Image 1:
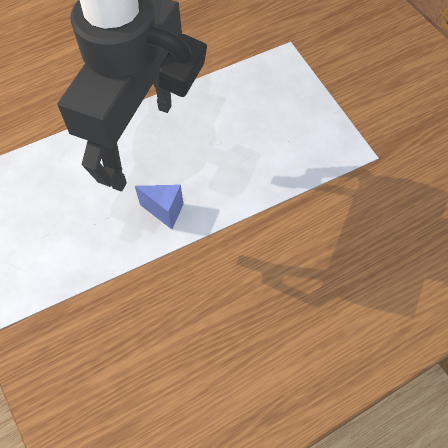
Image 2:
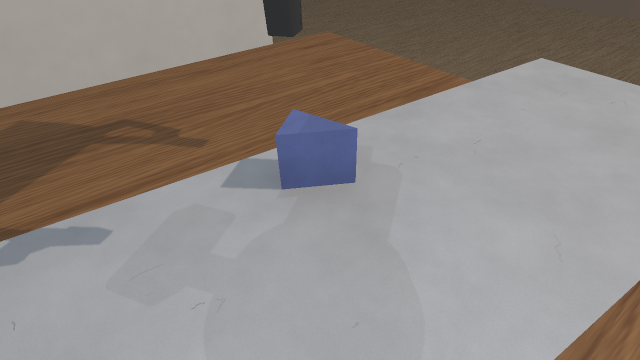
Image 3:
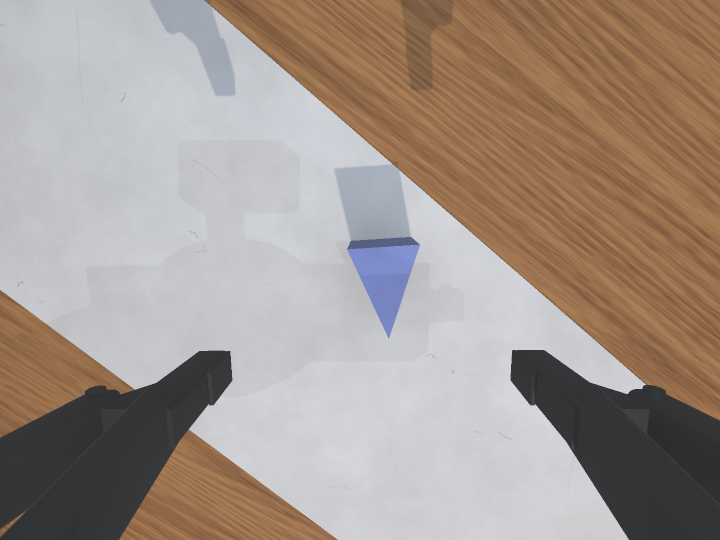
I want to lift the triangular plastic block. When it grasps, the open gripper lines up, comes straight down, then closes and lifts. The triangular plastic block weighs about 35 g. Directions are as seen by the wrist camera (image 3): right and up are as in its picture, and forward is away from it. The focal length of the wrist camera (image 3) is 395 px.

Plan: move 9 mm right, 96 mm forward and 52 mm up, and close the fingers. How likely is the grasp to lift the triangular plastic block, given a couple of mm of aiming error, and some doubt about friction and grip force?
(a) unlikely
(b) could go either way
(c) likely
b

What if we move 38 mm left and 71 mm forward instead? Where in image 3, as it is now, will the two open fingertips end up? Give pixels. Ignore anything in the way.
[202, 332] and [382, 331]

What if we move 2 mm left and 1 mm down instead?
[225, 369] and [504, 368]

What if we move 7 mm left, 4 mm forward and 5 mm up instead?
[215, 347] and [485, 346]

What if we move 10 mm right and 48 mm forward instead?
[287, 340] and [492, 339]

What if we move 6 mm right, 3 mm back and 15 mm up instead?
[247, 323] and [533, 322]

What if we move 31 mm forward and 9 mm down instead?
[256, 368] and [481, 367]

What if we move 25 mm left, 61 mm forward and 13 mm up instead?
[221, 308] and [411, 307]
